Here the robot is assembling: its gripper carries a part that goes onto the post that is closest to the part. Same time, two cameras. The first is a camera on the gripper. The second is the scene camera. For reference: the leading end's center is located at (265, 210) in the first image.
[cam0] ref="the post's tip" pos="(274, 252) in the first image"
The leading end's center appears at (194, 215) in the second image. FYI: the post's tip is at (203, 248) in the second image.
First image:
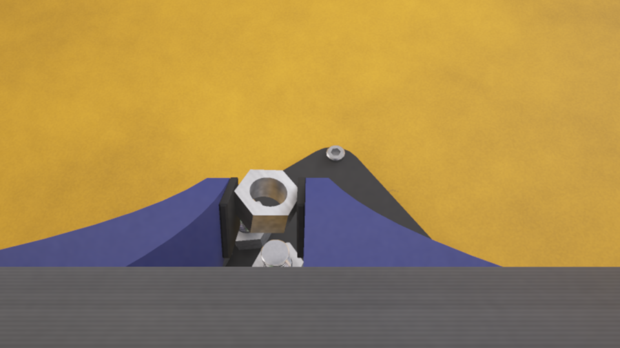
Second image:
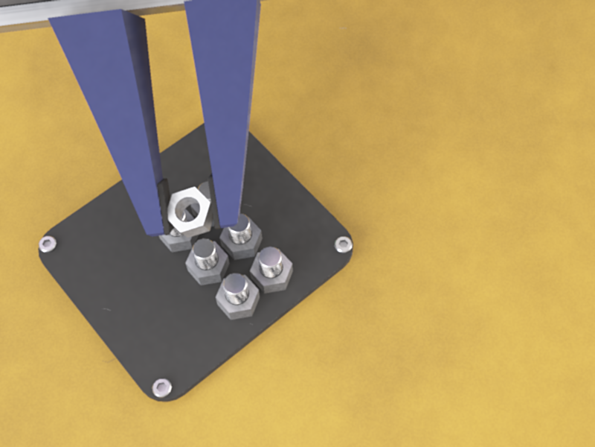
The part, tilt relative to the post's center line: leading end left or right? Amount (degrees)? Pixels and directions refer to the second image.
14° right
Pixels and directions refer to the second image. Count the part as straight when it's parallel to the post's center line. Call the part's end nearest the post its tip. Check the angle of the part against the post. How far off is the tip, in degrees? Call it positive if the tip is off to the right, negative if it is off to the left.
+14°
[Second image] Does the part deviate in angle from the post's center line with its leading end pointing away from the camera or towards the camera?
Away
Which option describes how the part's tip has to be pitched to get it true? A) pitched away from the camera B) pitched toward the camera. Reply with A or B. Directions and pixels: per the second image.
B
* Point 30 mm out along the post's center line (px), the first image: (261, 197)
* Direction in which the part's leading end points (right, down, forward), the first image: [-0.18, 0.66, 0.73]
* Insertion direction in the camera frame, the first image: [0.04, 0.54, 0.84]
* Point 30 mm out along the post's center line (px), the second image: (192, 205)
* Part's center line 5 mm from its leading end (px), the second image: (189, 211)
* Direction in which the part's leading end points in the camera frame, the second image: [0.21, 0.27, 0.94]
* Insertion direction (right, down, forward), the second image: [0.02, 0.46, 0.89]
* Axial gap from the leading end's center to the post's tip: 24 mm
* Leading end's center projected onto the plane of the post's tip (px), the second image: (203, 248)
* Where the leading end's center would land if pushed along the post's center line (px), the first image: (275, 252)
